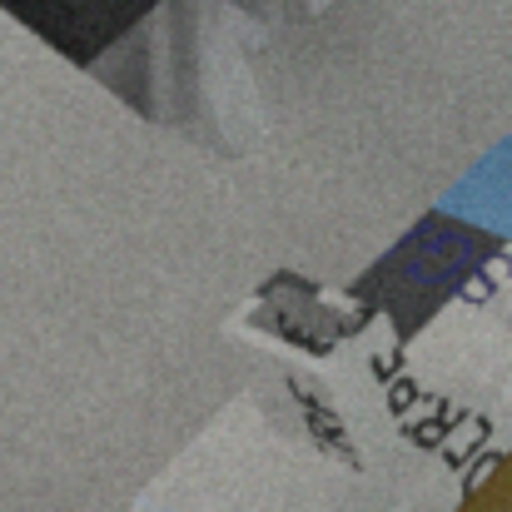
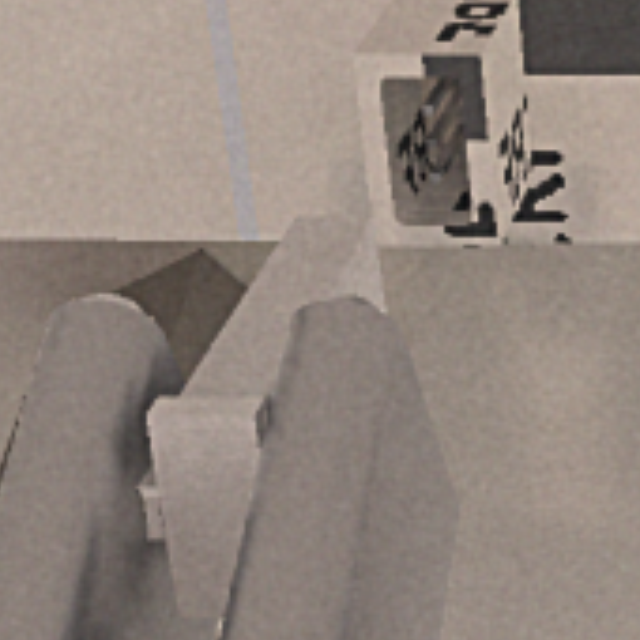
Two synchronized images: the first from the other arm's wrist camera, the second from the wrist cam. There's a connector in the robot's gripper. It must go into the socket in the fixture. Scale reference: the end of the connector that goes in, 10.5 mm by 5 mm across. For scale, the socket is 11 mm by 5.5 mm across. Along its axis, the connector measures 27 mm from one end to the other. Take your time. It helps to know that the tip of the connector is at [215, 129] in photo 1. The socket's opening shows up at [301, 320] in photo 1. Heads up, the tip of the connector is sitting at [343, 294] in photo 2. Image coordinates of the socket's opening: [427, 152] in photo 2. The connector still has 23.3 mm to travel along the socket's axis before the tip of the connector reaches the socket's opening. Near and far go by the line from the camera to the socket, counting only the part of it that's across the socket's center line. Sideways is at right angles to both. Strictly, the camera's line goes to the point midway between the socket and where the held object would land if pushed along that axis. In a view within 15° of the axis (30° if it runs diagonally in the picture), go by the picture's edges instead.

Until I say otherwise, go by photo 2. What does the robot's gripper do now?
It's lined up and straight, so slide it straight in.
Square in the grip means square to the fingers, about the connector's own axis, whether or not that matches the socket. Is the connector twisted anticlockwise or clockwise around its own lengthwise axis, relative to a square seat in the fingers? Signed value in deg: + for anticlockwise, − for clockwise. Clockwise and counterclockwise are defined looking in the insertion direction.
0
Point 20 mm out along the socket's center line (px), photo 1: [228, 158]
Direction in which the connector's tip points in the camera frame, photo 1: [0.28, 0.69, 0.66]
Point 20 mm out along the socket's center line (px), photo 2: [357, 271]
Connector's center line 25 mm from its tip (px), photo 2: [228, 496]
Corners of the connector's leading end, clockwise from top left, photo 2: [292, 215], [375, 215], [393, 371], [313, 371]
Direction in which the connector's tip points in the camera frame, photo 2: [0.01, -0.44, 0.90]
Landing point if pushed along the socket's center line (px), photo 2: [427, 151]
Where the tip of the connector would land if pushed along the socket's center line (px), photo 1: [301, 320]
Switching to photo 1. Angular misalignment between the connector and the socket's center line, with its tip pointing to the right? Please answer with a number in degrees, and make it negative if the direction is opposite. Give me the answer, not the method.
0
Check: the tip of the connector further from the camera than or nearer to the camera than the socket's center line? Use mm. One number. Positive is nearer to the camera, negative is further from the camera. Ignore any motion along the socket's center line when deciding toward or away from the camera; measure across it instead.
0.0
